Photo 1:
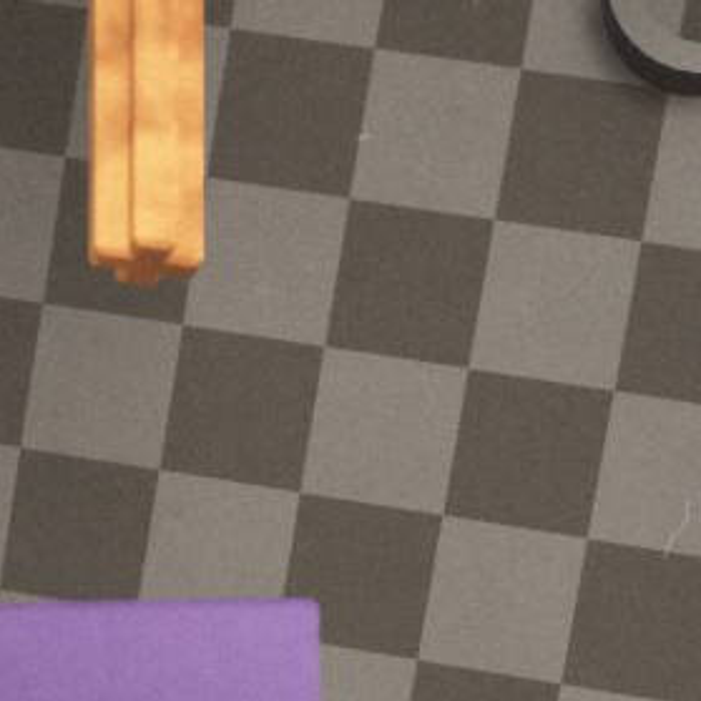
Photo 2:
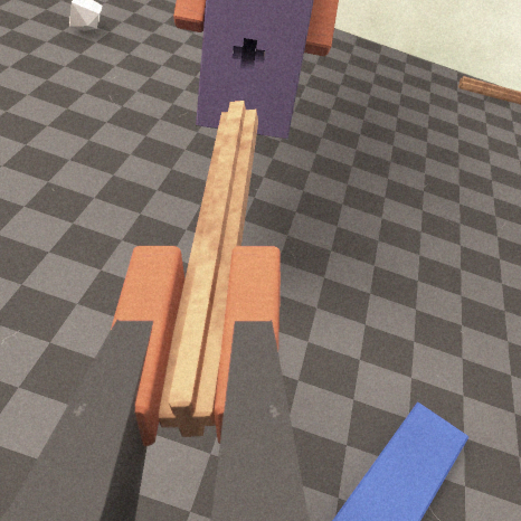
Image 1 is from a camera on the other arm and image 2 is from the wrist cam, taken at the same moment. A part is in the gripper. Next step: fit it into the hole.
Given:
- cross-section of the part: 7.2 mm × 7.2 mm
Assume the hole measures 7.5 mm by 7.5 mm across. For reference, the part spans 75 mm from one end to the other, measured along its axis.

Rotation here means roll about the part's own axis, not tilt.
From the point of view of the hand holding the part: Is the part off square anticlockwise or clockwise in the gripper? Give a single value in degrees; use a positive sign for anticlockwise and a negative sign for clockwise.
7

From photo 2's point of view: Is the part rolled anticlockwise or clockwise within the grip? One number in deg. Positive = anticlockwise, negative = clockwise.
7

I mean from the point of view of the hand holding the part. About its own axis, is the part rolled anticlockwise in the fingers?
Yes

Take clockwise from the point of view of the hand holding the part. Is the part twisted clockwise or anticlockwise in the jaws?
Anticlockwise
